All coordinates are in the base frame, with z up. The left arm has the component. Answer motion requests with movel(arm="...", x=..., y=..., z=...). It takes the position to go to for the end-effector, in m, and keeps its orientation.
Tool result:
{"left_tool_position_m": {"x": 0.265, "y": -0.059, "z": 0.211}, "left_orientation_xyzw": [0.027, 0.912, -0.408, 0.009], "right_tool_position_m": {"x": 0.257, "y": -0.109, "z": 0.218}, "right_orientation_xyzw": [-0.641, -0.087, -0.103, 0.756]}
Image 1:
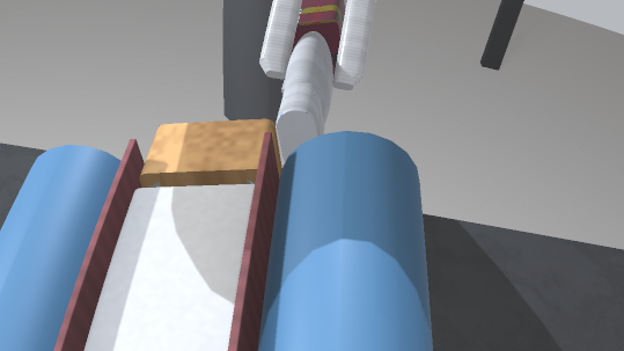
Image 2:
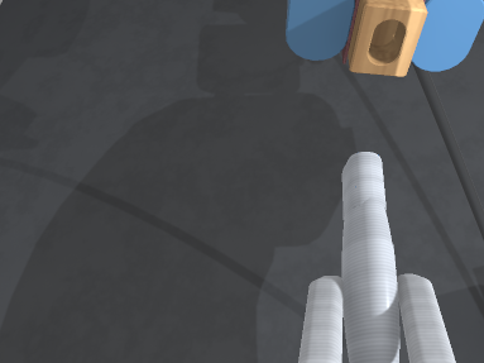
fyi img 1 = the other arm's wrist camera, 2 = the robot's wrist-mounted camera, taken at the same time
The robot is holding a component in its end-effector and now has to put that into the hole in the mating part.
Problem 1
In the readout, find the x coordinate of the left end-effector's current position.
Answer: 0.265 m
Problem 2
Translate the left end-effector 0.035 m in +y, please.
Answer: movel(arm="left", x=0.265, y=-0.024, z=0.211)
